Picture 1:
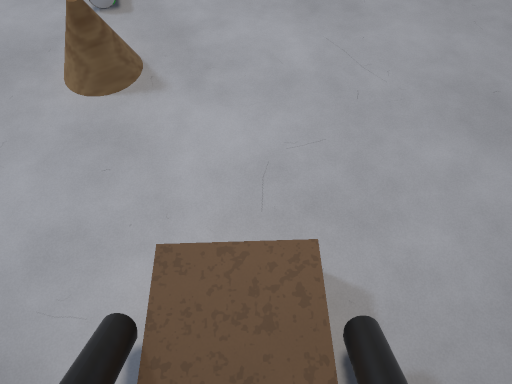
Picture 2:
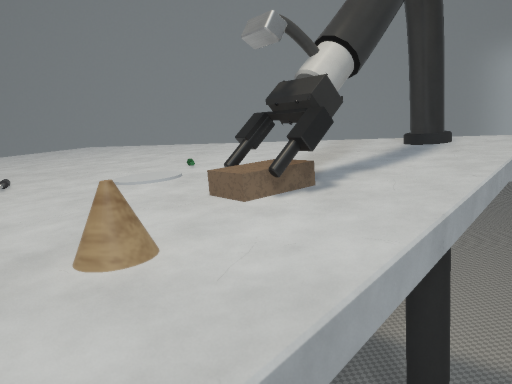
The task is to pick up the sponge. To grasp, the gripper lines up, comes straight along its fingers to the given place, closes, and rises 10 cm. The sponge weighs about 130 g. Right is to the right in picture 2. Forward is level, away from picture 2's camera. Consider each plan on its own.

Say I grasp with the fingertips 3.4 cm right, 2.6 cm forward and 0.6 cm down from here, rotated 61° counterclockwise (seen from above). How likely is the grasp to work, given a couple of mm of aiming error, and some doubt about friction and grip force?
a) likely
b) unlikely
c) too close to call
b

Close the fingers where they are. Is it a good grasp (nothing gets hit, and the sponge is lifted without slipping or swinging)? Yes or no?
Yes

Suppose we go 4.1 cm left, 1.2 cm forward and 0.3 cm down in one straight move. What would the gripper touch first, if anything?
The sponge

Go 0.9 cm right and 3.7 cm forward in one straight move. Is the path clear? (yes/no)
no
